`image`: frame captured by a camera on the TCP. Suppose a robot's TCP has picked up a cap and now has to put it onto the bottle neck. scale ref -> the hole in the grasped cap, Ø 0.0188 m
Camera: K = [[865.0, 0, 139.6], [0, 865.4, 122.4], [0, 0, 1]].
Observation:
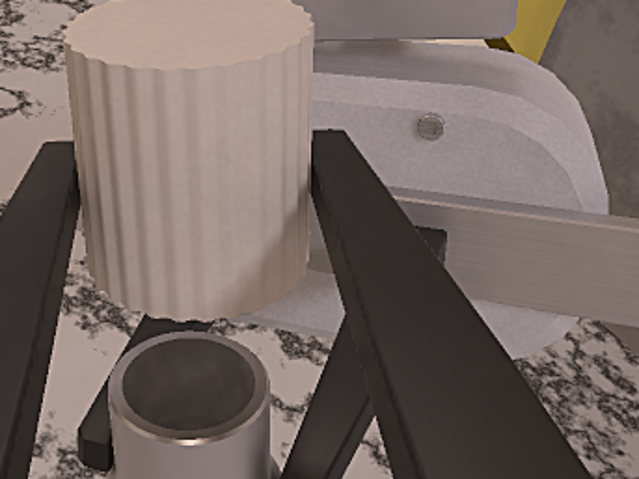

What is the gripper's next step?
Move the cap 1.7 mm to the left and 8.6 mm toward the viewer. Then push it straight on.

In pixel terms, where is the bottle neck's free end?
[188, 381]

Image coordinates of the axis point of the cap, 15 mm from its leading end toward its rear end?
[191, 132]

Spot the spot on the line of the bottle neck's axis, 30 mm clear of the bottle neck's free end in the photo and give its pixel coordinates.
[174, 131]

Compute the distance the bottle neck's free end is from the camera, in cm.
9.8 cm

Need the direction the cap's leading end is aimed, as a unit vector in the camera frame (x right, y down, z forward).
[0.07, 0.91, 0.42]

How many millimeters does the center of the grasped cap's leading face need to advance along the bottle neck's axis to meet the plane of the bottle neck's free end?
10.7 mm

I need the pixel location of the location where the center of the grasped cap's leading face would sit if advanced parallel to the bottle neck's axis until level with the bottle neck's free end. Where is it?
[200, 329]

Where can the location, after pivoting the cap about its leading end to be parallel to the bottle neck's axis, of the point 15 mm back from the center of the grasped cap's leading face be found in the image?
[191, 132]

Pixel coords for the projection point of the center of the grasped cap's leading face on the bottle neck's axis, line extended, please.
[183, 300]

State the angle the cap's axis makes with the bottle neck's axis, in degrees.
0°

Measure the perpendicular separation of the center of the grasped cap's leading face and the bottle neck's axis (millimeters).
8.8 mm
